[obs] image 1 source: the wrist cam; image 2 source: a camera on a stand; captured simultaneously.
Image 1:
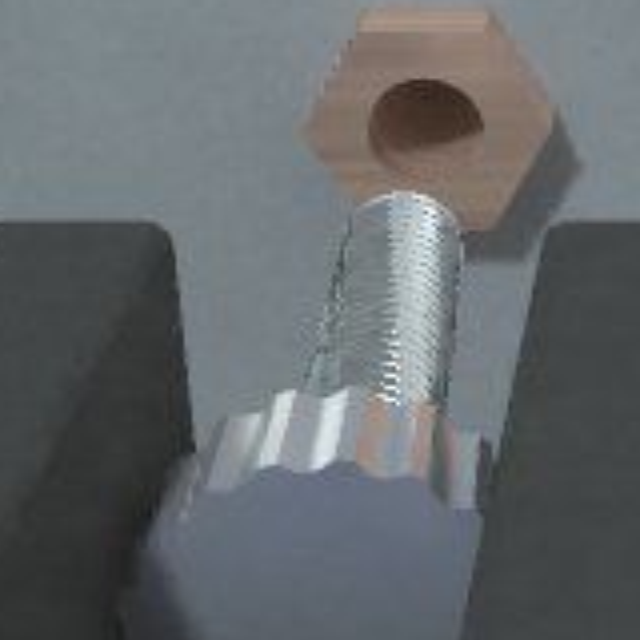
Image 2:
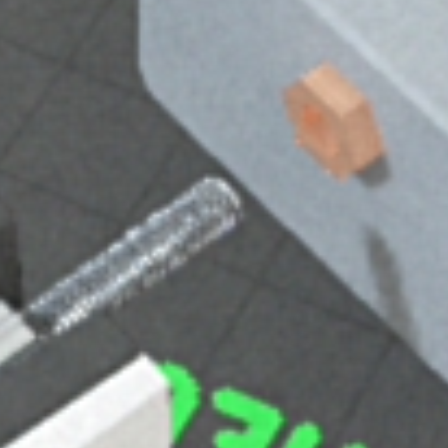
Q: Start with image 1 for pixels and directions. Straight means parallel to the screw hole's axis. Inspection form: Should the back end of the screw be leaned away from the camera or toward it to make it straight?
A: The back end should be leaned 3.7° away from the camera.
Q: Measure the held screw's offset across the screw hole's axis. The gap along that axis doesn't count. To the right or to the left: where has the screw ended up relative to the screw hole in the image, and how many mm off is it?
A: To the right, 0.6 mm
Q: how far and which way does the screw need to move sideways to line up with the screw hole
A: 0.6 mm left
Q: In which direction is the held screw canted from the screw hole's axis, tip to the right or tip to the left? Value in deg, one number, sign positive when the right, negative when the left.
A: -2.4
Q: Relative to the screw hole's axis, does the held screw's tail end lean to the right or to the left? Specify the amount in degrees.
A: right, 2.4°
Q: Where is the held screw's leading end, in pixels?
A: [403, 245]
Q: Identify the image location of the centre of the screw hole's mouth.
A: [426, 132]
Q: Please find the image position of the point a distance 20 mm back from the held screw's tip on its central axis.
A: [367, 436]
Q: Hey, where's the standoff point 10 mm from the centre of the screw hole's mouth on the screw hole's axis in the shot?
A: [401, 209]
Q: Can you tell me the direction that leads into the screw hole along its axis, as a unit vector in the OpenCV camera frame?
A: [-0.02, -0.35, 0.94]
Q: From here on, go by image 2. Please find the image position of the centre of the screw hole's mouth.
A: [319, 129]
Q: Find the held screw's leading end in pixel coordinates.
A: [223, 199]
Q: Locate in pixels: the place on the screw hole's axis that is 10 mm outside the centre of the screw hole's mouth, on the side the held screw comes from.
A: [248, 176]
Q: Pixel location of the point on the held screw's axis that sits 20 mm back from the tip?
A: [84, 299]
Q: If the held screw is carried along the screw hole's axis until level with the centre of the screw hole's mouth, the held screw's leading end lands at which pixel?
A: [322, 133]
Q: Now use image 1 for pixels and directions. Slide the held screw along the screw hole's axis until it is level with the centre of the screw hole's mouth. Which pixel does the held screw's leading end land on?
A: [437, 134]
